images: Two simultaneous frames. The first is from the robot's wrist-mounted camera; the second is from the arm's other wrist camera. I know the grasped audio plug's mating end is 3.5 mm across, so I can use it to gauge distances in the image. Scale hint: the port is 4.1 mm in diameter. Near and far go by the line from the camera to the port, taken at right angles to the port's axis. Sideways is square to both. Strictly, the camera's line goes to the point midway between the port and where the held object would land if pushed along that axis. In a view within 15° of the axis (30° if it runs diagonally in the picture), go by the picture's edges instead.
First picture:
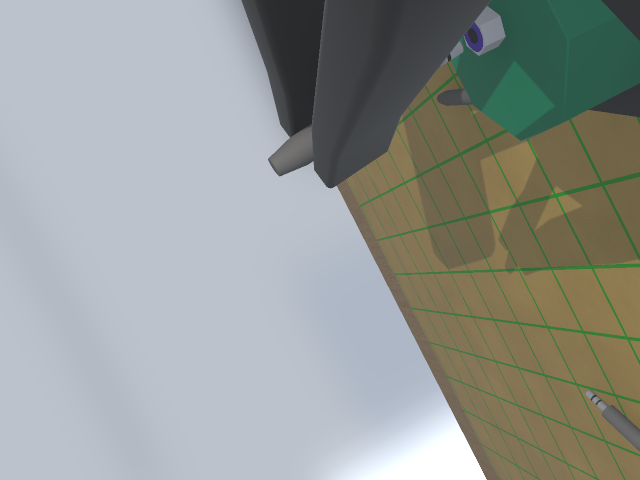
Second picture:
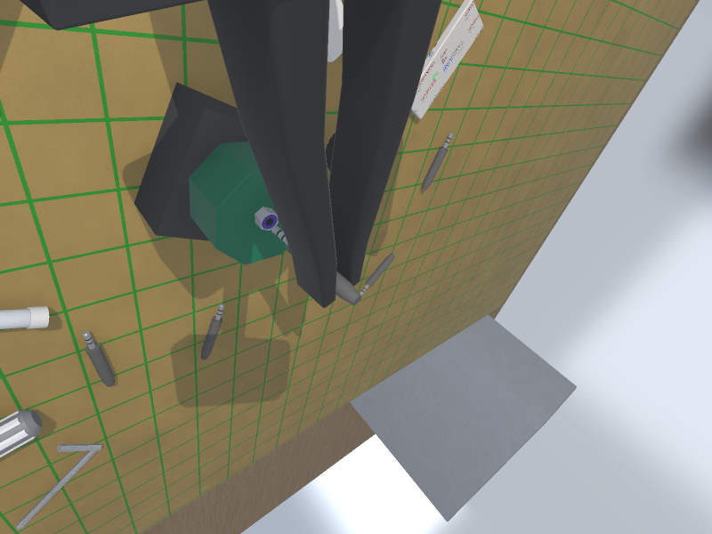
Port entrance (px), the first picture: [473, 35]
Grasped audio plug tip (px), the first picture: [460, 45]
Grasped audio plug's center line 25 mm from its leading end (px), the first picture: [376, 100]
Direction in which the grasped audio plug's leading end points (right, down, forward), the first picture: [0.82, -0.56, 0.13]
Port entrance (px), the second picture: [269, 221]
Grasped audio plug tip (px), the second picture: [273, 228]
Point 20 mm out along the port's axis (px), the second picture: [293, 246]
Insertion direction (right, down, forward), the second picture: [-0.63, -0.59, 0.51]
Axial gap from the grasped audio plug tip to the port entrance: 3 mm
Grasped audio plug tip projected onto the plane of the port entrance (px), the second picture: [270, 224]
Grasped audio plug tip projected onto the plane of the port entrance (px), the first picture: [471, 39]
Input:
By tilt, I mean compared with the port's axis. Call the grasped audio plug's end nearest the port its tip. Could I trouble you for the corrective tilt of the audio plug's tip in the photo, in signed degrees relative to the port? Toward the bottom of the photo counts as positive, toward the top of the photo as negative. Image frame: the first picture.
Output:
+7°
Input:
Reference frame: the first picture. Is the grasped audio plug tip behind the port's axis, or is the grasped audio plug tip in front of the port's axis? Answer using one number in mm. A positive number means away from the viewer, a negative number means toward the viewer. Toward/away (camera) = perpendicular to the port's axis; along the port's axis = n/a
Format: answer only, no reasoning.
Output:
1
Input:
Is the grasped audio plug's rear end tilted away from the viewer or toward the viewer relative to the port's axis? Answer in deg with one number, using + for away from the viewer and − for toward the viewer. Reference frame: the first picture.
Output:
1
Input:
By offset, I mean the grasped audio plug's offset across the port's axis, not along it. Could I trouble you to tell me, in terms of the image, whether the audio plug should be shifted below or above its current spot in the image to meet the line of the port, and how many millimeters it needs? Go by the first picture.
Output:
Above, 1 mm
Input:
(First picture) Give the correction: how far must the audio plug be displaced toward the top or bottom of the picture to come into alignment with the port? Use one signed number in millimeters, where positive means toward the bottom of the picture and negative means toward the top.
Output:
-1 mm
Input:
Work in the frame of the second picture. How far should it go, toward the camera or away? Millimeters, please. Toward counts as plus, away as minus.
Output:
+1 mm
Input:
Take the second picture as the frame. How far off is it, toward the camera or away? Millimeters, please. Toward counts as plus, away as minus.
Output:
-1 mm
